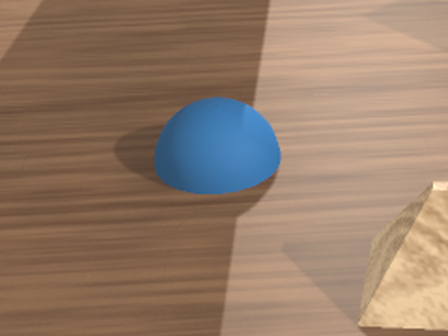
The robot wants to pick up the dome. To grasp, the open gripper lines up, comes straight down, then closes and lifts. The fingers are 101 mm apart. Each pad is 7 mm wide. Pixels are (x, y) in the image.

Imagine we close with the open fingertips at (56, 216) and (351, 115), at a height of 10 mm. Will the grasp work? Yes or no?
No
